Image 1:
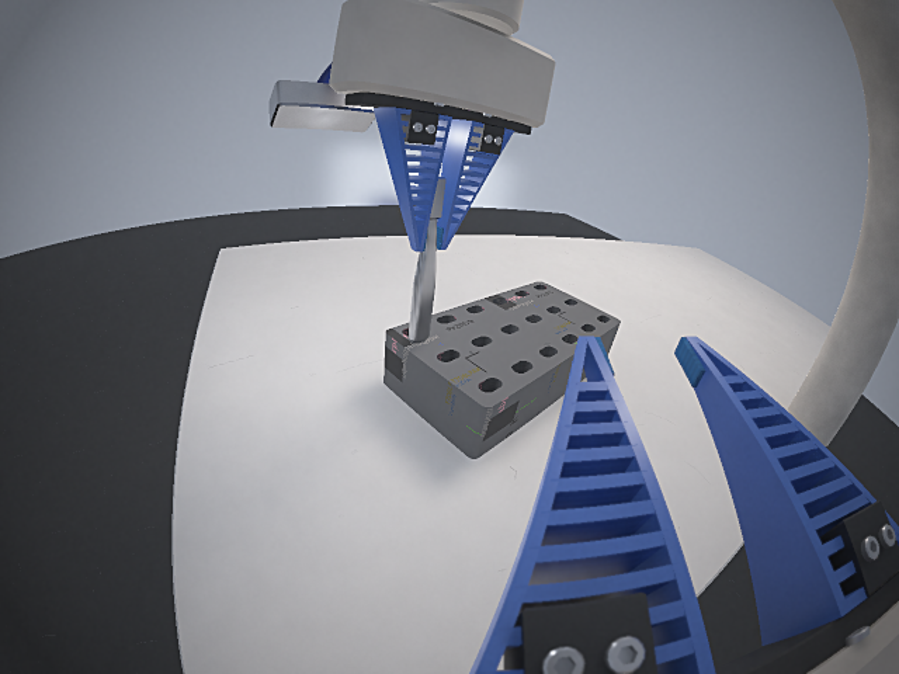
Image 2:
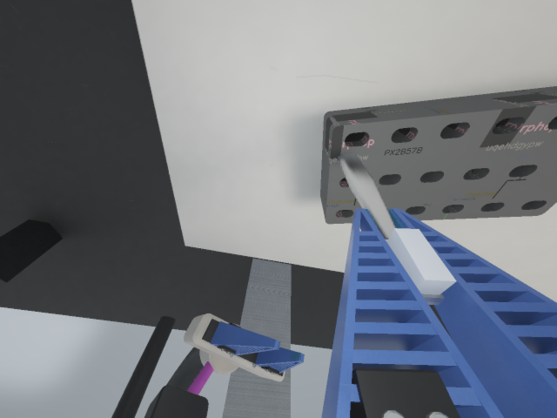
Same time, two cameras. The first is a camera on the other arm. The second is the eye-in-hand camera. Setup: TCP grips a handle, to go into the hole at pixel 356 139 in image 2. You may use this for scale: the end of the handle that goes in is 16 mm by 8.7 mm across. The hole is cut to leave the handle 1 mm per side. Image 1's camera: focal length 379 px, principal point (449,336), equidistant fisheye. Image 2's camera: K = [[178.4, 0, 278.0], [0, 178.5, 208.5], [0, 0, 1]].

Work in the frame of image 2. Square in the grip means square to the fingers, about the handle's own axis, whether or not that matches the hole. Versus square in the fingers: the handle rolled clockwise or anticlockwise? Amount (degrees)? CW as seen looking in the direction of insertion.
0 deg
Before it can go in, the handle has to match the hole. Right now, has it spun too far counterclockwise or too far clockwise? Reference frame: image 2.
clockwise
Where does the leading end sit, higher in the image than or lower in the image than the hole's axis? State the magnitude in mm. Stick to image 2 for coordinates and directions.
lower, 13.2 mm
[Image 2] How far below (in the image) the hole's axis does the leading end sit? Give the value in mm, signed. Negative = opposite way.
13.2
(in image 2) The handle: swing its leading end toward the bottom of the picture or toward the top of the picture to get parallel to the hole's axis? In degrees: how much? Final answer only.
0 deg
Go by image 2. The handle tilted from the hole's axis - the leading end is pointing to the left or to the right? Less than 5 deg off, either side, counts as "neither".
neither
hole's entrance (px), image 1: (413,330)
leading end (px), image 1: (418,340)
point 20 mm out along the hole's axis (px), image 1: (415,306)
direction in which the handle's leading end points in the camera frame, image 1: [-0.13, 0.84, 0.52]
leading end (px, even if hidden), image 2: (347,156)
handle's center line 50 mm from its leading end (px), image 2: (366,192)
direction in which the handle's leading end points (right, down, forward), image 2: [0.06, -0.65, 0.76]
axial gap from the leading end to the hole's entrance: 0.2 mm
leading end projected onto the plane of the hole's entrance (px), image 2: (347,156)
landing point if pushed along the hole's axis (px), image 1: (418,340)
